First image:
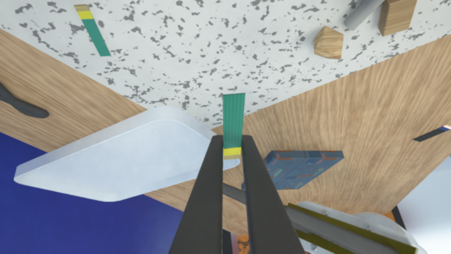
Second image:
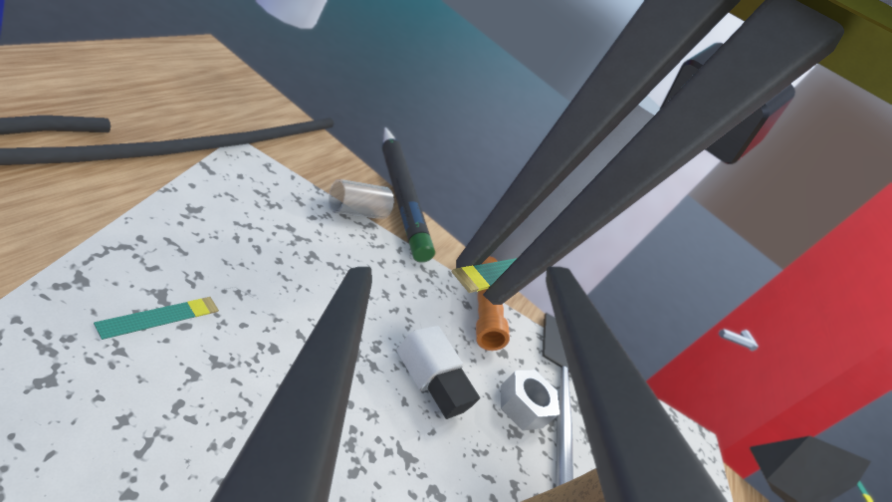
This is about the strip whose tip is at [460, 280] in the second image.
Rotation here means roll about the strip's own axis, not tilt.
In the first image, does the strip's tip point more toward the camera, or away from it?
away

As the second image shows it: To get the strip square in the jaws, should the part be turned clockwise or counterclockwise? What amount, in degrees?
6° counterclockwise
